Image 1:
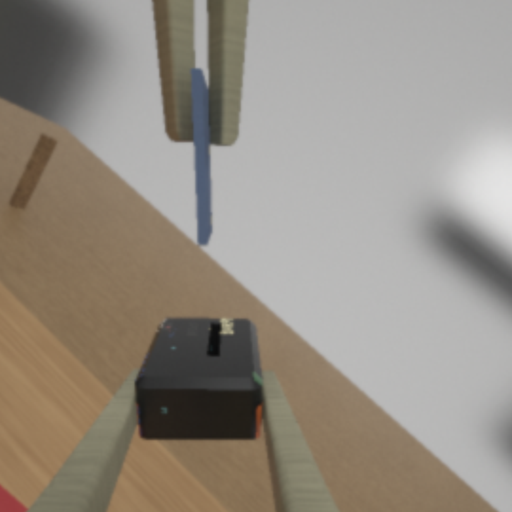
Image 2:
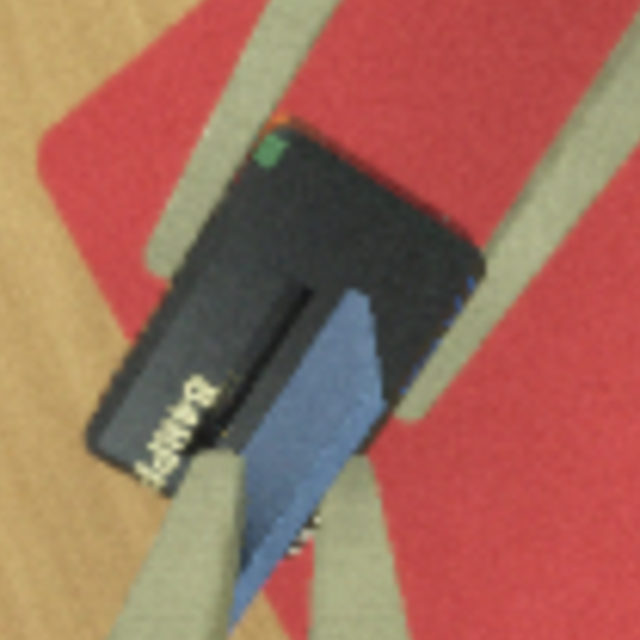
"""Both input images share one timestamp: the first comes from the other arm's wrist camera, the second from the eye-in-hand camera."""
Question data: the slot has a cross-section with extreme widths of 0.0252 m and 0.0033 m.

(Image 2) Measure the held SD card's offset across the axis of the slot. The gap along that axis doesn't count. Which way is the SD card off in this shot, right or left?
It's off to the right.
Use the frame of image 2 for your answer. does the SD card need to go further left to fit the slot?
yes
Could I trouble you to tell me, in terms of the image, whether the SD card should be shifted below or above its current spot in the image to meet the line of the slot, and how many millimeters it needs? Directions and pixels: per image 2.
Below, 5.6 mm
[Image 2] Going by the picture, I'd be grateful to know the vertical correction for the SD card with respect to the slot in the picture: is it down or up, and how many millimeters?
Down, 5.6 mm
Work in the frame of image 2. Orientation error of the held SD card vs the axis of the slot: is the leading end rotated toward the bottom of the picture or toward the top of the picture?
up
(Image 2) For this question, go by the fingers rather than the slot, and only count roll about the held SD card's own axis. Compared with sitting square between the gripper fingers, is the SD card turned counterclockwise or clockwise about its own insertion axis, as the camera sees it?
Clockwise
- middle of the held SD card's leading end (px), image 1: x=205, y=238
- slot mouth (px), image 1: x=214, y=338
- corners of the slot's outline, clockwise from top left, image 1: x=210, y=322, x=222, y=323, x=219, y=356, x=206, y=355
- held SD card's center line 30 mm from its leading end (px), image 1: x=201, y=90
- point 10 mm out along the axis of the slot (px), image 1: x=214, y=303
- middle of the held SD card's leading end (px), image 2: x=293, y=392
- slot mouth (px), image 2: x=246, y=373
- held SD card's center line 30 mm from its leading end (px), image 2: x=291, y=512
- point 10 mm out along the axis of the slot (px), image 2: x=243, y=397
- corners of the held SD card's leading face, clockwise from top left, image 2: x=350, y=287, x=368, y=298, x=240, y=492, x=221, y=482
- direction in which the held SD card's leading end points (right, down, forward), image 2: [-0.11, -0.38, 0.92]
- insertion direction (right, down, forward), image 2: [-0.12, -0.34, 0.93]
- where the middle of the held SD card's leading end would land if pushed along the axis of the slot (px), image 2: x=294, y=324
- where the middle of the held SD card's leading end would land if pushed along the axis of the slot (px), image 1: x=207, y=348
